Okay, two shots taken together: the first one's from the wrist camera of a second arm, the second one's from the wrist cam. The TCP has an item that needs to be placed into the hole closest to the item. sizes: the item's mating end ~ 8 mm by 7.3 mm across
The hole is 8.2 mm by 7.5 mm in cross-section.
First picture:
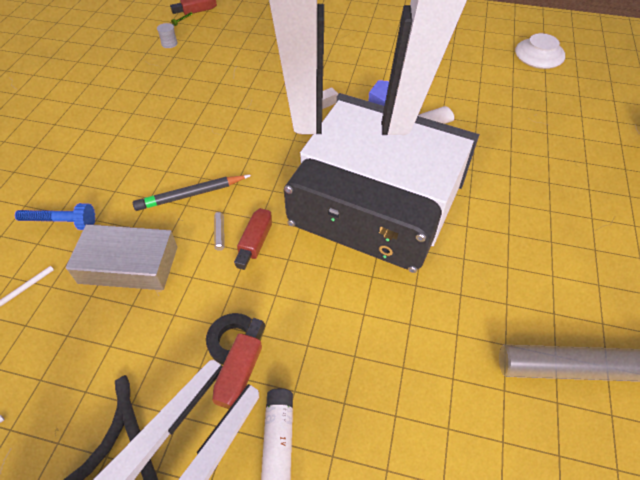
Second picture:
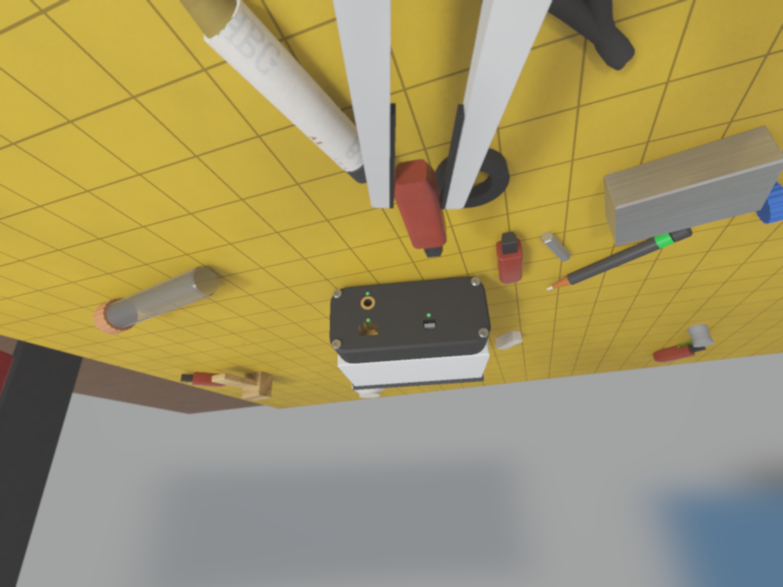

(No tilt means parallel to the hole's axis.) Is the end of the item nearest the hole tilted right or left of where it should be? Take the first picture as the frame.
left
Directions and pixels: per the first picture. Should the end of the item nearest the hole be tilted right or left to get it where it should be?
right
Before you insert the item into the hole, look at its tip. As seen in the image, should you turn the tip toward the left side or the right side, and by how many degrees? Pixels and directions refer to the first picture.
The right side, 8 degrees
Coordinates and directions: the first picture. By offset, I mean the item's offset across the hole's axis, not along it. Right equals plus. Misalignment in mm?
-3.8 mm
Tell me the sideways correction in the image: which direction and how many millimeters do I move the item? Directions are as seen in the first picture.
Right, 3.8 mm
